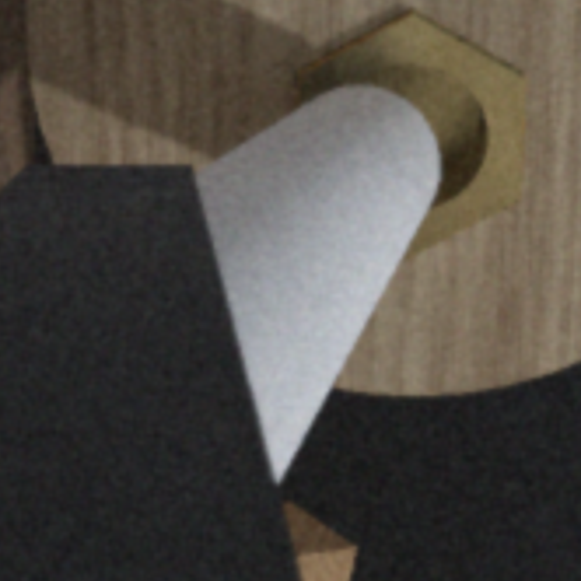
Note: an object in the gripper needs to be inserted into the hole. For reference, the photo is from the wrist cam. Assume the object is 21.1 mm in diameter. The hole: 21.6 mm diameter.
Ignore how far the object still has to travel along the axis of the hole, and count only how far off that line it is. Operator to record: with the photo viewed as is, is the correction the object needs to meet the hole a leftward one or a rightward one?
Rightward
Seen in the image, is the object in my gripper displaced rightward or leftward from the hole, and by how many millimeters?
Leftward, 7.1 mm
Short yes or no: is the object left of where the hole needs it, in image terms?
Yes
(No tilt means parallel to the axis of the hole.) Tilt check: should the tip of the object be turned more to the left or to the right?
left
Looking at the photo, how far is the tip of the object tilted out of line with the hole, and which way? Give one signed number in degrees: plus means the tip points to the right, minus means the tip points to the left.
7°
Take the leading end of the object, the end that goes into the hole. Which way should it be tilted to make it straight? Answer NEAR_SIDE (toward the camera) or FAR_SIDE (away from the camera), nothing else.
NEAR_SIDE
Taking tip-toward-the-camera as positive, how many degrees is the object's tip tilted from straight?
-14 degrees
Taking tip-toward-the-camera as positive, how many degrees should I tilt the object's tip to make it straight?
14 degrees
